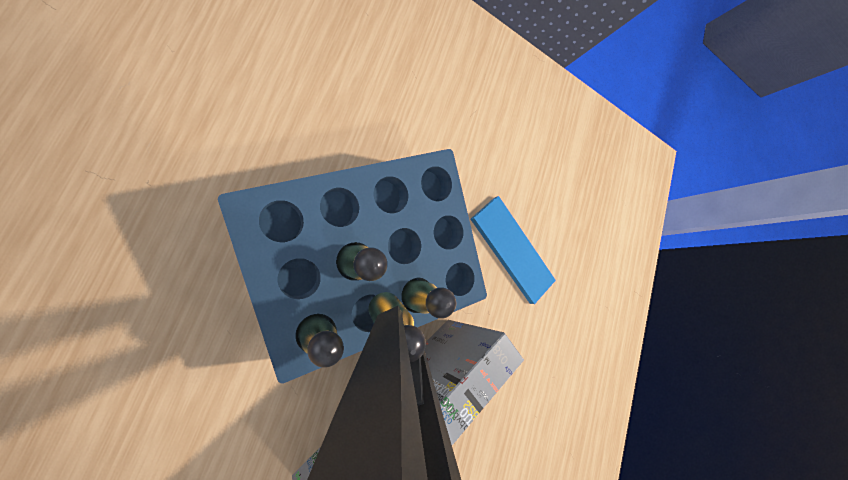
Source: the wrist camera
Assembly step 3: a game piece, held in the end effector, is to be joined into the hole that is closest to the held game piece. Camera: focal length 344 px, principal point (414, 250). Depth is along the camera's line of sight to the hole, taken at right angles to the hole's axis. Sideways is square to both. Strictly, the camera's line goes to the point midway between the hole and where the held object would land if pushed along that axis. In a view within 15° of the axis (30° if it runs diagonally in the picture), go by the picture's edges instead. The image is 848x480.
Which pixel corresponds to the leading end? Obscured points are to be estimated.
(384, 307)

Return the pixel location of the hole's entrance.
(370, 313)

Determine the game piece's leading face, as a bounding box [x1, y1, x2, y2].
[369, 292, 398, 321]

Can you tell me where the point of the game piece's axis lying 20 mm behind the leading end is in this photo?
(395, 324)

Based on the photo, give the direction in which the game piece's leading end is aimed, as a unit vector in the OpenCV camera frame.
[-0.32, -0.21, 0.92]

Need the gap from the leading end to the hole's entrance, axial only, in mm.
5

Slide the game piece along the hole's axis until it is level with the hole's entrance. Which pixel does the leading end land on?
(380, 305)

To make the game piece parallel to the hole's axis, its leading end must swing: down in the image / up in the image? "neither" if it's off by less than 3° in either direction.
Down

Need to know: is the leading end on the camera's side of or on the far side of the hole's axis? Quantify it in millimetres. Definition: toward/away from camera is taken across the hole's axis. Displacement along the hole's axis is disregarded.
3 mm to the far side

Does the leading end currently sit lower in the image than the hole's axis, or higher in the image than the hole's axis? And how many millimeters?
6 mm higher

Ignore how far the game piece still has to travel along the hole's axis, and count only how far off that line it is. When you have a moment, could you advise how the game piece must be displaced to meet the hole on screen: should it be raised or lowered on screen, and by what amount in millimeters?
Lowered, 6 mm
